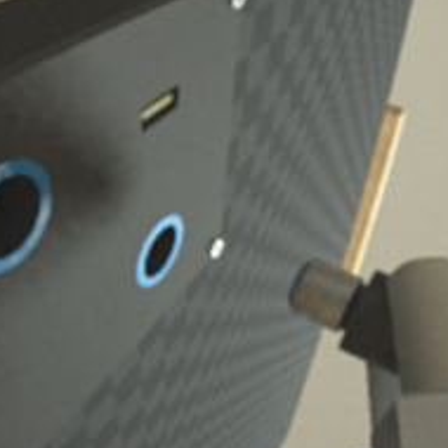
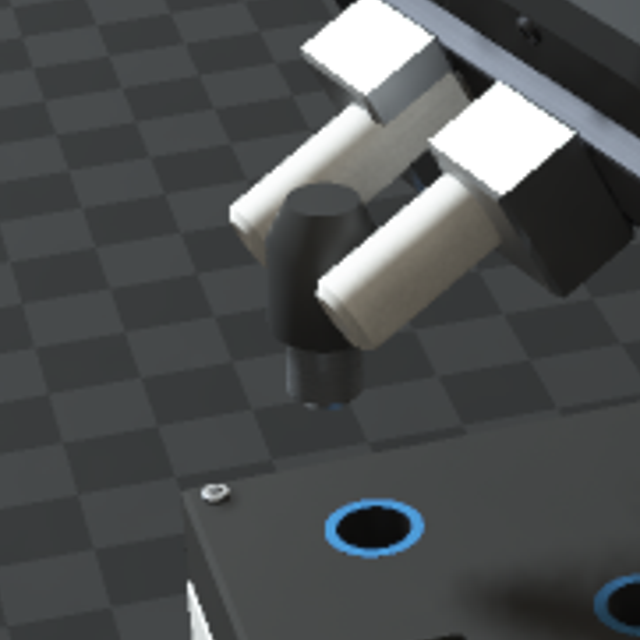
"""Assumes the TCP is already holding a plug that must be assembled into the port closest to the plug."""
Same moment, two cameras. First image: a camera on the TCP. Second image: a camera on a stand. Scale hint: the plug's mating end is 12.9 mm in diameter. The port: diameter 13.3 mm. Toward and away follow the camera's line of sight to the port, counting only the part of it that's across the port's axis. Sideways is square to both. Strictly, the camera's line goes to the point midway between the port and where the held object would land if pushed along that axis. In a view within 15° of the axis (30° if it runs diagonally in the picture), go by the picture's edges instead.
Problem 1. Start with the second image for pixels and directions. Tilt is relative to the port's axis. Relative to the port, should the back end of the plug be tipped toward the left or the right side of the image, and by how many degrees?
Toward the left side, 3 degrees
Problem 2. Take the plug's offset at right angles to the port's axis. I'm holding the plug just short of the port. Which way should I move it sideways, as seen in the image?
Right.
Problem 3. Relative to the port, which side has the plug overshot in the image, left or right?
Left
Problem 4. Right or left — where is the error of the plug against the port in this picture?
Left
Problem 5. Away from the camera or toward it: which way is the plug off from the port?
toward
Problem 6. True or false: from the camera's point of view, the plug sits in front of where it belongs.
True
